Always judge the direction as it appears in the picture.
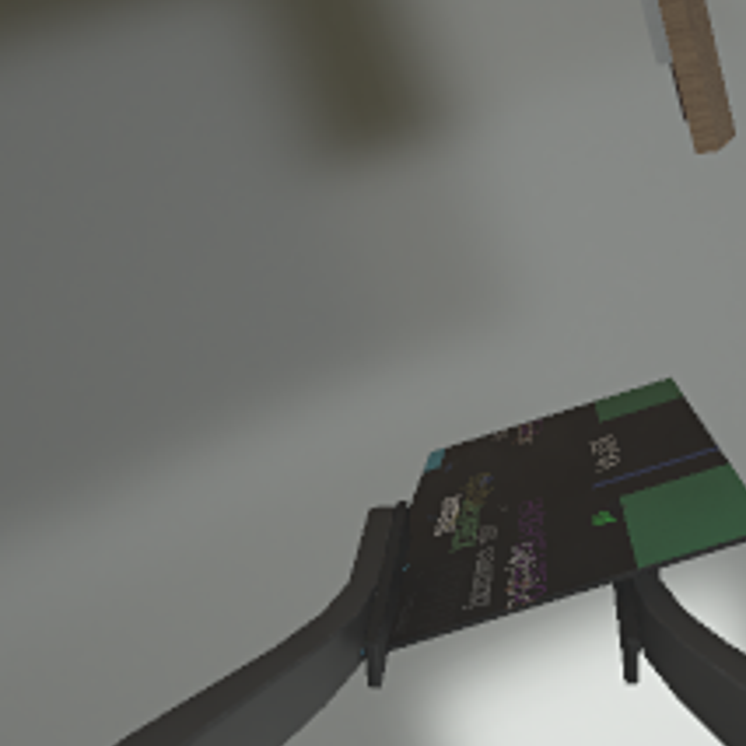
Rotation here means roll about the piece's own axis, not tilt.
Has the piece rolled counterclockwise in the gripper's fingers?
yes
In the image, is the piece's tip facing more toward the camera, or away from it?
away
